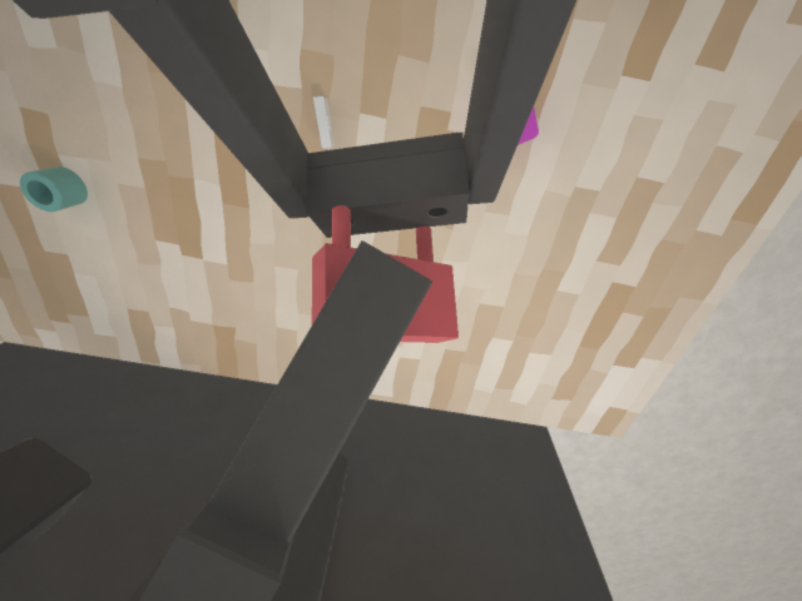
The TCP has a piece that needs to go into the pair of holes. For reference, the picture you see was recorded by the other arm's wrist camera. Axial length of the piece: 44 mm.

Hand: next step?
Roll the piece 40° anticlockwise, as seen from its rear end. Move the piece 1.9 mm to the right and 0.6 mm nearer to the camera. Then slide it straight in.
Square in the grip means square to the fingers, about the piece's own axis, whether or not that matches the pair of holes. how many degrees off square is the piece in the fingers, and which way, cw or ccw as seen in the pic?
25° cw
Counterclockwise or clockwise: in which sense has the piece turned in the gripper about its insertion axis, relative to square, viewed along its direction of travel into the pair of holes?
Clockwise
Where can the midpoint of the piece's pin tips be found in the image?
[385, 219]
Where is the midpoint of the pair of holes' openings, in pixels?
[390, 218]
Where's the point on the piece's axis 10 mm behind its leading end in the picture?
[386, 245]
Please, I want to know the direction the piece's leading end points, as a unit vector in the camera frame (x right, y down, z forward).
[-0.05, -0.97, 0.24]
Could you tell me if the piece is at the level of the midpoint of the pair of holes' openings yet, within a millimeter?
Yes
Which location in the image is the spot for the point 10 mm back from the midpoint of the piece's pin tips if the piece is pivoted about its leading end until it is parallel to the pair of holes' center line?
[386, 245]
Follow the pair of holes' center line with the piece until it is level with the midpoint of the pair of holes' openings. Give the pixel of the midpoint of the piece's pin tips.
[385, 219]
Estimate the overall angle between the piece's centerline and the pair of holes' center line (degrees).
0
